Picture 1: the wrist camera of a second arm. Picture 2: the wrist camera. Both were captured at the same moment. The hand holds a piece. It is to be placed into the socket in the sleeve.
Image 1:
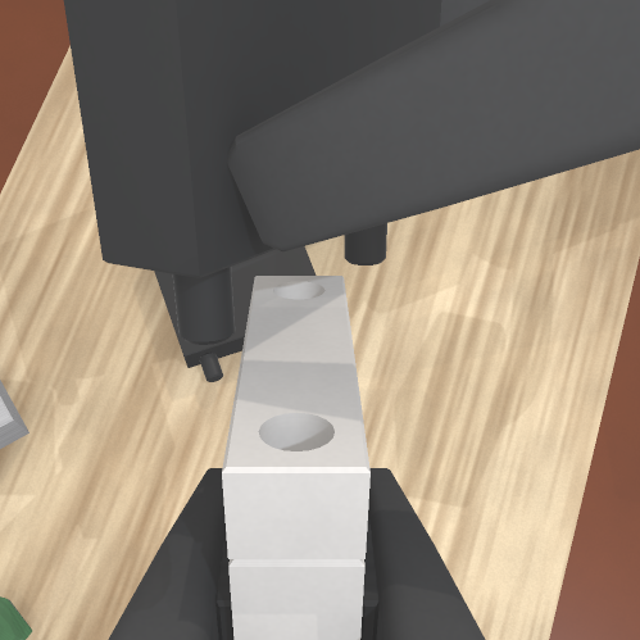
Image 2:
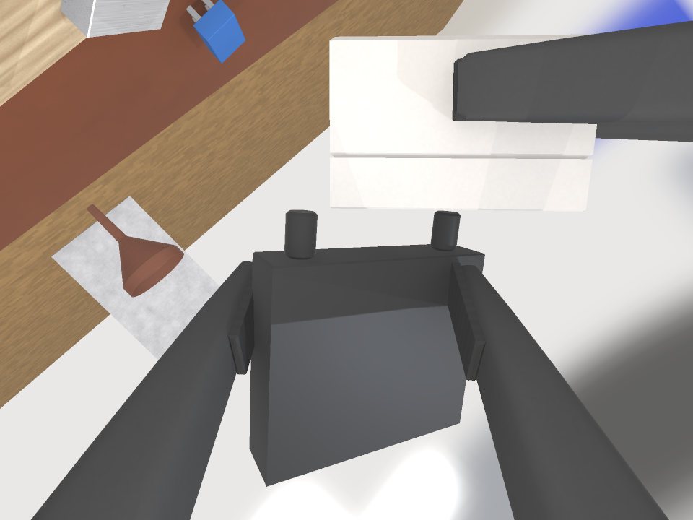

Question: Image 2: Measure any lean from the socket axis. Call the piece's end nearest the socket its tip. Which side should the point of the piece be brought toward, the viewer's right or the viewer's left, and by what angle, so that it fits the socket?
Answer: The viewer's left, 4°
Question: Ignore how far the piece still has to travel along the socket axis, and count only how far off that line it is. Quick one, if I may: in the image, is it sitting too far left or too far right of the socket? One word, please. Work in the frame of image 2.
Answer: left
